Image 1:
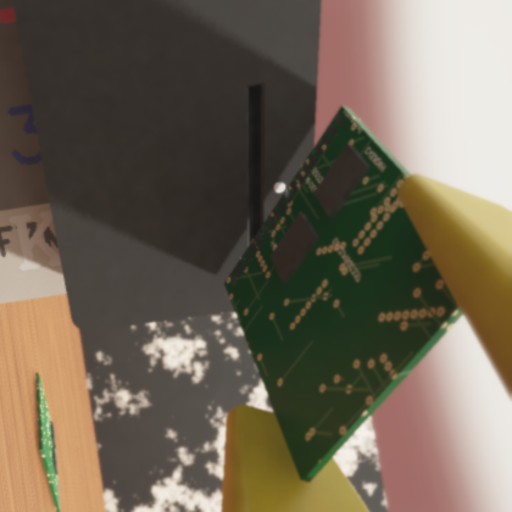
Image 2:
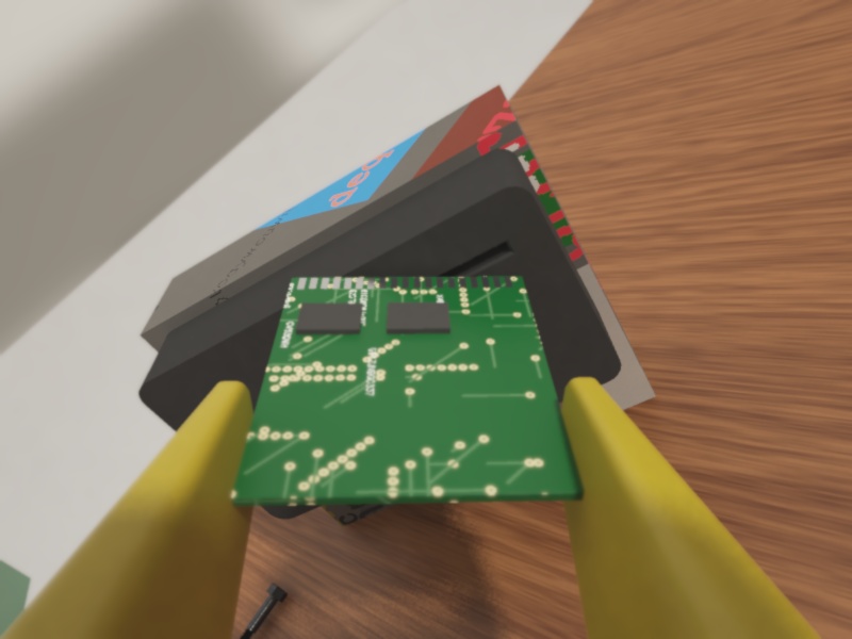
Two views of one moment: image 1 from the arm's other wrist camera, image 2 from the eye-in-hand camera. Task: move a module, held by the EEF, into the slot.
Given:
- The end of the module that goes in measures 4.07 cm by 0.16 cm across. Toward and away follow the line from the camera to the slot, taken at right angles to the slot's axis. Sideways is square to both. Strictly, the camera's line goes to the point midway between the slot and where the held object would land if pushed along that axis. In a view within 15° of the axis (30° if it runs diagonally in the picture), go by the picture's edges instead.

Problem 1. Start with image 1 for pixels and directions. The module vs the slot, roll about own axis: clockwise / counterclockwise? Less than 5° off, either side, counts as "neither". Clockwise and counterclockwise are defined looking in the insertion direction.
clockwise

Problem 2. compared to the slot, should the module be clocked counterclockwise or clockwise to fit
counterclockwise

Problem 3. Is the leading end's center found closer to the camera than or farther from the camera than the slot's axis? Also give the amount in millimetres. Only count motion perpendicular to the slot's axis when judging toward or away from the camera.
farther, 4.0 mm

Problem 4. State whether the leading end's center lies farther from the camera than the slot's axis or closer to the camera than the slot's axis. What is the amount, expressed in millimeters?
farther, 4.0 mm

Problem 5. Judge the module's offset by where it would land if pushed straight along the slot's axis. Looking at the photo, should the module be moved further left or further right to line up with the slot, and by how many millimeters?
Further left, 3.0 mm

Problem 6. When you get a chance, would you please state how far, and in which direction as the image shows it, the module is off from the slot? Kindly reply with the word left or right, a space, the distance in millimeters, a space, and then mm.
right 3.0 mm
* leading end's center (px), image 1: [281, 202]
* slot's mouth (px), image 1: [255, 190]
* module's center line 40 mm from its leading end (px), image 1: [364, 343]
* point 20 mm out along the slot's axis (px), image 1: [287, 249]
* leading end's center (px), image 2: [407, 280]
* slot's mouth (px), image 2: [408, 299]
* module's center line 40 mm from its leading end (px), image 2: [408, 442]
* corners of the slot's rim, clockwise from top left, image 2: [313, 342], [506, 243], [511, 252], [320, 350]
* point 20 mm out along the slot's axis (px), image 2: [409, 367]
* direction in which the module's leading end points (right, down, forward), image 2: [-0.03, -0.57, 0.82]
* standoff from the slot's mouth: 1.5 mm
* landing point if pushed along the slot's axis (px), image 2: [407, 276]
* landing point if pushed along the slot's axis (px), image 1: [279, 198]
